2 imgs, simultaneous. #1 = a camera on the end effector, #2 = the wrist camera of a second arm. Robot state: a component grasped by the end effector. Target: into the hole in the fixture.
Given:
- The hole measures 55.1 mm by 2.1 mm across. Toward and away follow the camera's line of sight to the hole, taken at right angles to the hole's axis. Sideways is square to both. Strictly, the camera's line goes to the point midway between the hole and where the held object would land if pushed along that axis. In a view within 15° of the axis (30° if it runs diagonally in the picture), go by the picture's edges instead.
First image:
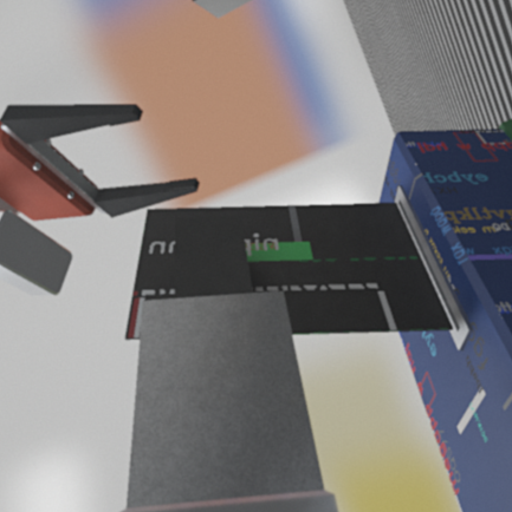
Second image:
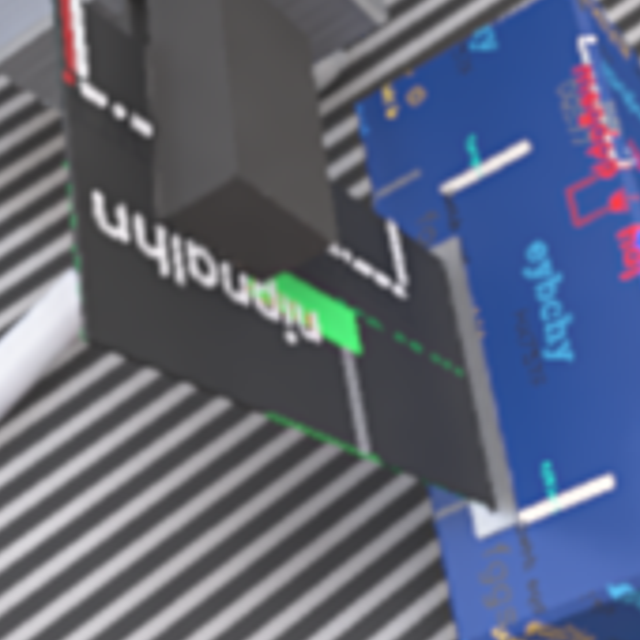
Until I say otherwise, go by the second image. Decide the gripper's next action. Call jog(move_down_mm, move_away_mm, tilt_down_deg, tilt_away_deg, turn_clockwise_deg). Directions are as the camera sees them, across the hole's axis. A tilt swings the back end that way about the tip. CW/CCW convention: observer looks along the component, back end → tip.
jog(0.3, 0.3, 0, 0, 0)
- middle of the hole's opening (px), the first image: (424, 256)
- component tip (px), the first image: (421, 257)
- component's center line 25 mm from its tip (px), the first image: (338, 259)
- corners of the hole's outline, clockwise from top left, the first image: (399, 199), (459, 326), (457, 331), (398, 203)
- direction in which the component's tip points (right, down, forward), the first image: [1.00, -0.03, 0.01]
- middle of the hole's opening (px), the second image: (466, 381)
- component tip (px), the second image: (464, 379)
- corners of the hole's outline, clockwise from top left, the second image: (436, 263), (444, 259), (498, 509), (488, 513)
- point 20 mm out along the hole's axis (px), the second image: (401, 344)
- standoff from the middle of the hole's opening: 1.0 mm
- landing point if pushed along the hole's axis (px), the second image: (467, 380)
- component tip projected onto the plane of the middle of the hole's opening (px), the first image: (424, 257)

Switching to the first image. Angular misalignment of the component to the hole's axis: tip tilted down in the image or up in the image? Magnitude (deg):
0°
